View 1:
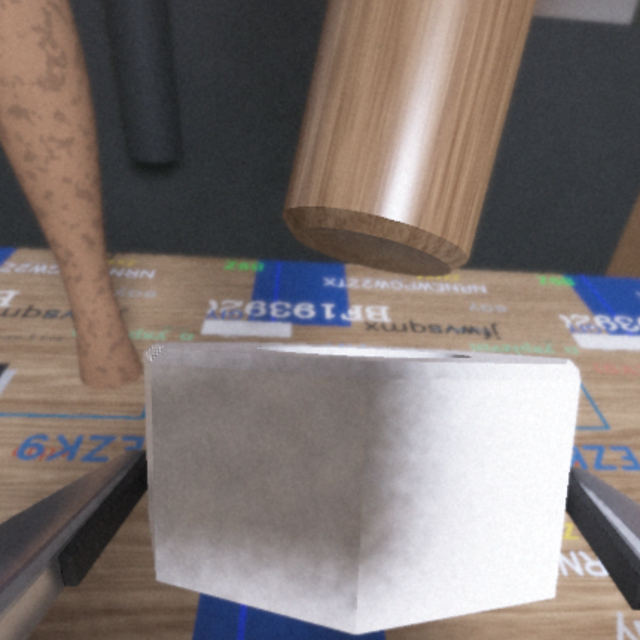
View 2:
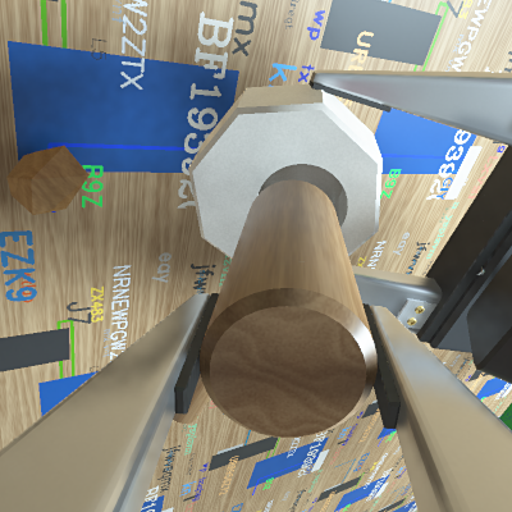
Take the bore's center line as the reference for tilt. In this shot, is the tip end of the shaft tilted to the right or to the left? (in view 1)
It's tilted to the left.
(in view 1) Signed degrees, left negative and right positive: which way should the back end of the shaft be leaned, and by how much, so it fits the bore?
-11°
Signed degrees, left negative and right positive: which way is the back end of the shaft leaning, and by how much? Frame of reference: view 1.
+11°
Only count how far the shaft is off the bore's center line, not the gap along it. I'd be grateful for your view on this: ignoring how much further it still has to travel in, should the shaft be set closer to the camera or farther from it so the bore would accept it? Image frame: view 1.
closer
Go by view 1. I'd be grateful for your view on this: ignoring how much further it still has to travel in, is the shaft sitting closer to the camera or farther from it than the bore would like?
farther
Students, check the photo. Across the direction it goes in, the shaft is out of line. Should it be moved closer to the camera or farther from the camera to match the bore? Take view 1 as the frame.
Closer
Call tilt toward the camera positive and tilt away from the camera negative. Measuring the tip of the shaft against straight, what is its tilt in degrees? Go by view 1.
+3°
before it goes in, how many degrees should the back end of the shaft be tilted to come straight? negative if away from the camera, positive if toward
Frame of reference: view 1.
+3°
